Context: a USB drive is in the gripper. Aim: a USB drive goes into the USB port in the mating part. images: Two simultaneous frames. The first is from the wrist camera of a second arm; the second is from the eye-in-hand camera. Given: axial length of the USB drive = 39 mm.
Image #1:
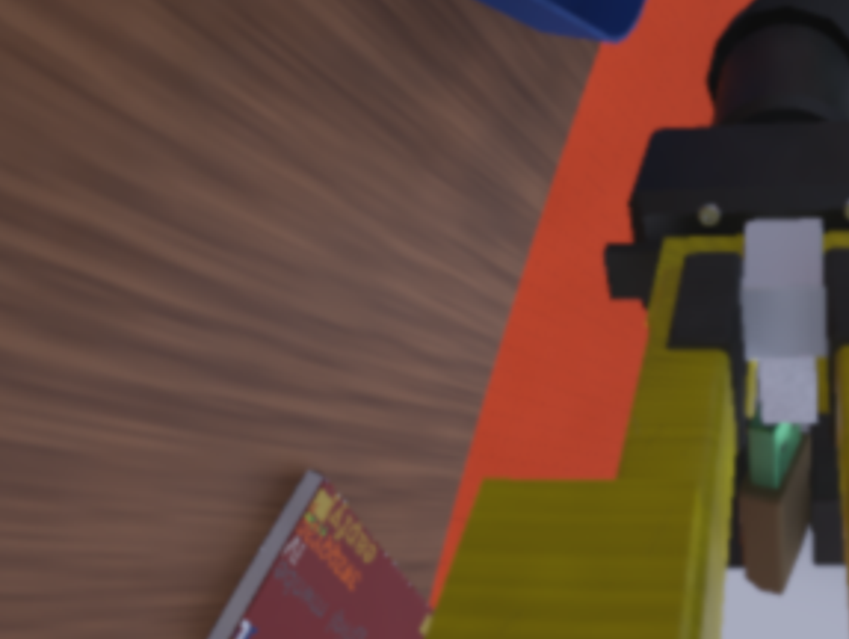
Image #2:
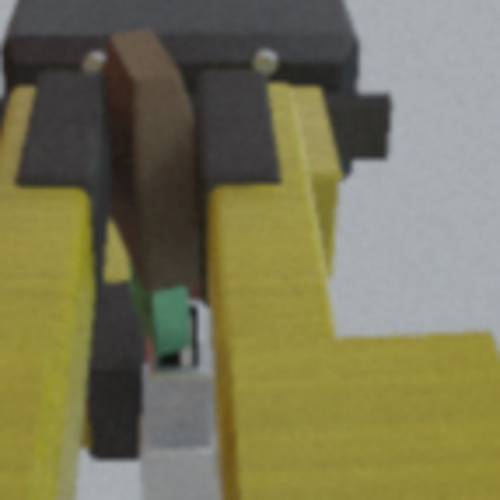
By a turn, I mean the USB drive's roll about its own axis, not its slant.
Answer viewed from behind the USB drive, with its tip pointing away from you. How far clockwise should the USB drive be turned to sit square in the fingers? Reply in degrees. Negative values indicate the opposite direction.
17.0
